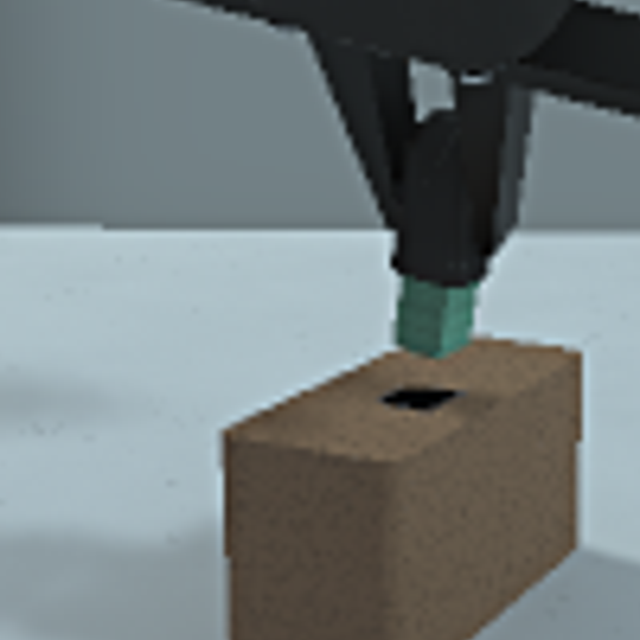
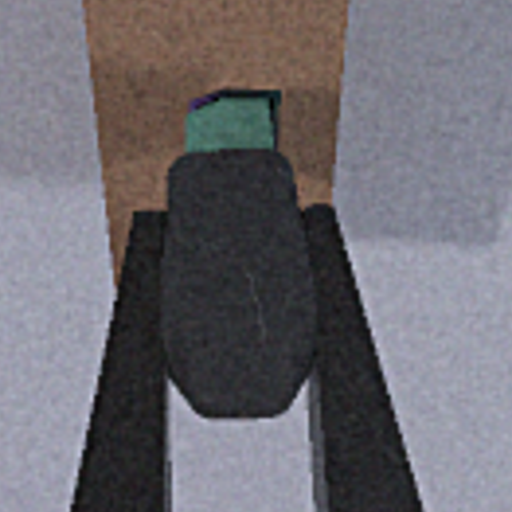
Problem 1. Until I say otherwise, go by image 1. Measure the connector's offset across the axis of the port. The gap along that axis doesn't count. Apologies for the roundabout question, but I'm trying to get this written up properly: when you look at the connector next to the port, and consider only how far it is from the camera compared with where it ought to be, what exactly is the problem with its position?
It's too far from the camera
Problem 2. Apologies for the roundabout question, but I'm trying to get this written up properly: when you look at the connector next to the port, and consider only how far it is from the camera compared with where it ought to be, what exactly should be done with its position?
Move it closer to the camera
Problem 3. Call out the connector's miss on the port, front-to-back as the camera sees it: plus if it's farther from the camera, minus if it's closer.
+3.9 mm
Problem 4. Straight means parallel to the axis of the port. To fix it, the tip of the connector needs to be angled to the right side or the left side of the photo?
It needs to be angled to the right side.
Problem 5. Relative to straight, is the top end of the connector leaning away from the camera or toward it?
It leans 4 degrees toward the camera.
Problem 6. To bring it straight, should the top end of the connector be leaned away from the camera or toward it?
Lean it 4 degrees away from the camera.
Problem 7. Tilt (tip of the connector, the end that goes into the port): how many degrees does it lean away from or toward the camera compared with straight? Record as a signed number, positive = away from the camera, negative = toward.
4°
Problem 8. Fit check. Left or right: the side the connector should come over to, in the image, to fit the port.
Left
